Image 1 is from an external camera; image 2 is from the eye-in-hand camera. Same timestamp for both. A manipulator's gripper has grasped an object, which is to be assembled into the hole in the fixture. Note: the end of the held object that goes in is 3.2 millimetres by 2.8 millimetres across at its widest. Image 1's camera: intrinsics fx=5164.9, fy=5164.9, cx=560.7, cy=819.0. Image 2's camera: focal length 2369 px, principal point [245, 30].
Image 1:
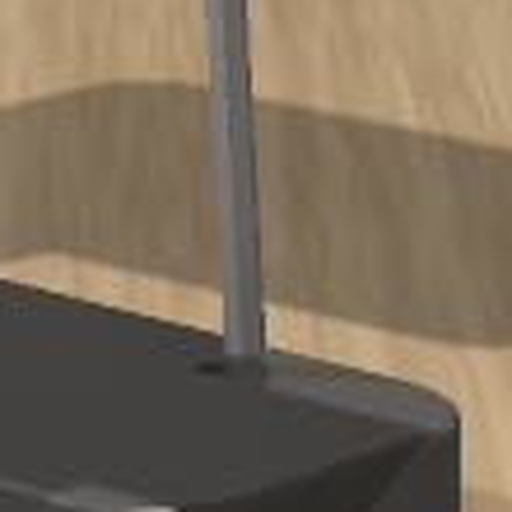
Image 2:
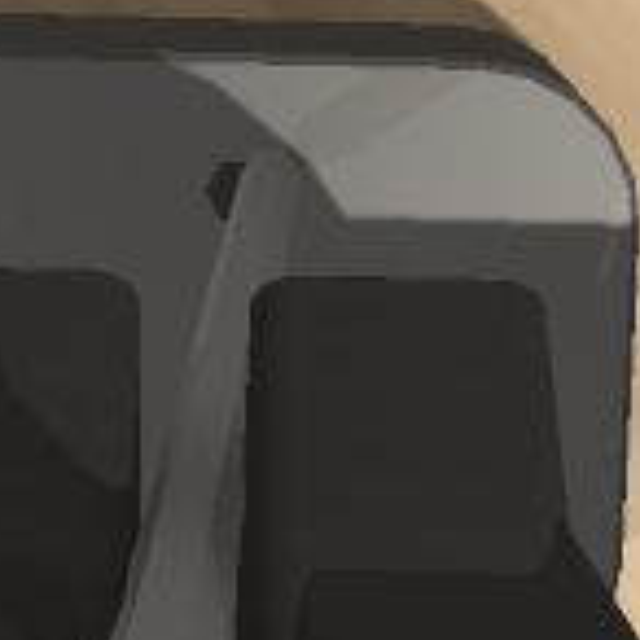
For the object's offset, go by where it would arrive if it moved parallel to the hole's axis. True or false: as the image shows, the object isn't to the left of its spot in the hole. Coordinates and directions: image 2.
True

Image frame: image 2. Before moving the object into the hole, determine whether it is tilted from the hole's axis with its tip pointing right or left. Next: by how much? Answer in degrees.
Right, 4°

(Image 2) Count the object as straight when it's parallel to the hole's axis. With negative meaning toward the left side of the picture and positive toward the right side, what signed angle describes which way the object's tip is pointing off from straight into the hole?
+4°

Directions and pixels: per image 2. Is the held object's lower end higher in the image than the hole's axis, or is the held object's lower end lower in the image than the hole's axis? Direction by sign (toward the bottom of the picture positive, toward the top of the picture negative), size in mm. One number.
-1.3

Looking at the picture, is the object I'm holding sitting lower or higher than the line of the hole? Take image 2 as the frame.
higher
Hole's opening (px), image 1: [216, 368]
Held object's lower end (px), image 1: [246, 354]
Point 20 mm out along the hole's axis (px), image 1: [216, 111]
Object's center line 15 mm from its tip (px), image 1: [234, 159]
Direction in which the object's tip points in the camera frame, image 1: [0.04, 0.94, 0.33]
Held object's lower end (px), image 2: [271, 173]
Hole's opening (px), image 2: [237, 191]
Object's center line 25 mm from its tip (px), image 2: [245, 288]
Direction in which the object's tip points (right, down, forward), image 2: [0.06, -0.15, 0.99]
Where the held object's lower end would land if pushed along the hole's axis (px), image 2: [270, 168]
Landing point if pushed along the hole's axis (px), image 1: [246, 369]

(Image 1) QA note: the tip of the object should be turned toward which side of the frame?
Left
